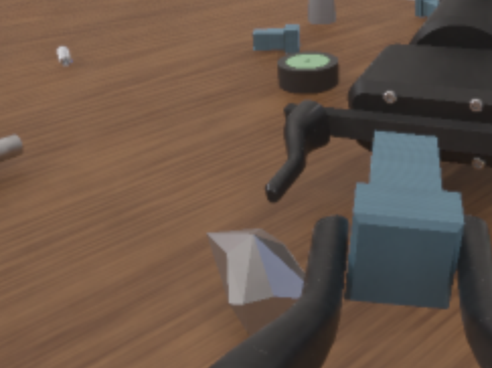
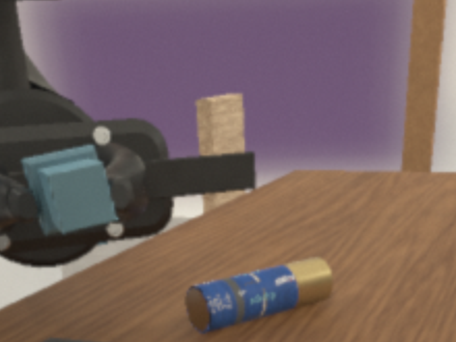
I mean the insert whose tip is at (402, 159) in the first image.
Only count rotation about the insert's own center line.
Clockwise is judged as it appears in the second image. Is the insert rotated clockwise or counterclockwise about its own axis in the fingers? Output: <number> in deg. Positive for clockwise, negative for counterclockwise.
-7

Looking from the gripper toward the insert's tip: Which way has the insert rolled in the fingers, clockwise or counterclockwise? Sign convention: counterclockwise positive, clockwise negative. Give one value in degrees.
-7

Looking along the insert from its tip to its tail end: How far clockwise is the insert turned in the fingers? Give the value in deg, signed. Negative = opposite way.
-7
